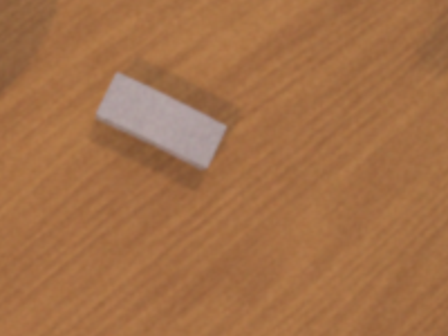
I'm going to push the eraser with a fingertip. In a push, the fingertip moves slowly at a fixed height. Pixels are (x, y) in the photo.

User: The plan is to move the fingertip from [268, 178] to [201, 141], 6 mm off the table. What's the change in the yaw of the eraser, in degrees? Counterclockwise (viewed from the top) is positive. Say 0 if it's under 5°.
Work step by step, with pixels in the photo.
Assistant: In the photo, it goes mostly left.
The center of mass is at [160, 121].
The push's line passes through the center of mass.
Pushing left, through the center of mass, slides it with almost no turn.
Answer: 0
